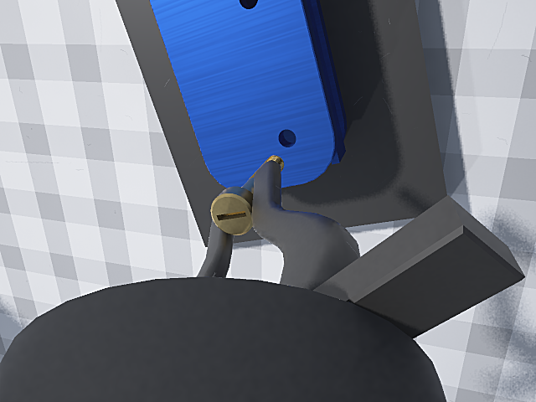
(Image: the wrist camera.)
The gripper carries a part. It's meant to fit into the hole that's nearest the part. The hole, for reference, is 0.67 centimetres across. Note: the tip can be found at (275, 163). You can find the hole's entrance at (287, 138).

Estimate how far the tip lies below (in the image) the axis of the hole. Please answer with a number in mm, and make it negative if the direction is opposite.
2.7

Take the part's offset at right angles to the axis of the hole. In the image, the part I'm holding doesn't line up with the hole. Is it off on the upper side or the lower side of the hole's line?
lower

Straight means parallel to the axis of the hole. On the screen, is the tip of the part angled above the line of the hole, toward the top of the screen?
Yes

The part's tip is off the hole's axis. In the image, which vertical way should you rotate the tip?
Down

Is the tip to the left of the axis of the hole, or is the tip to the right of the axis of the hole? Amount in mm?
Right, 2.1 mm

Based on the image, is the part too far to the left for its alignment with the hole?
No

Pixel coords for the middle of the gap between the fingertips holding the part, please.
(245, 189)

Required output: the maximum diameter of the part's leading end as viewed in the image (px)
18 px

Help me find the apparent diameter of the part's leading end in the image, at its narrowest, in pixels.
16 px

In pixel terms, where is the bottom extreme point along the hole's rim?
(287, 147)

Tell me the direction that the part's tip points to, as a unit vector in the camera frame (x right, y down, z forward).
[0.28, -0.41, 0.87]

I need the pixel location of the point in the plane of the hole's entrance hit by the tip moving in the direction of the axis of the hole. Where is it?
(292, 146)

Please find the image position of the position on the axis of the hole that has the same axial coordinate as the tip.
(269, 155)

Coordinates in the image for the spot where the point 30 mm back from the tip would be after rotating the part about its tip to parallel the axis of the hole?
(243, 197)
